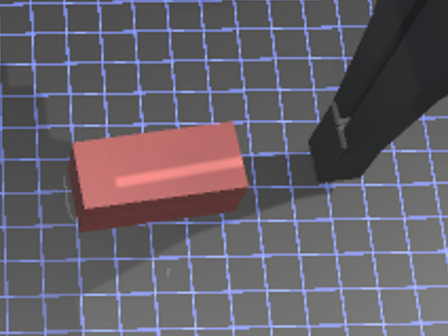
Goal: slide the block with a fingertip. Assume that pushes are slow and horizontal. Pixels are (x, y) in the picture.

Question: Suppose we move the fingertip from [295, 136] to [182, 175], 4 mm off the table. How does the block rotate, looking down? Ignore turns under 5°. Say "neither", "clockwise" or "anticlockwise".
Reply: neither
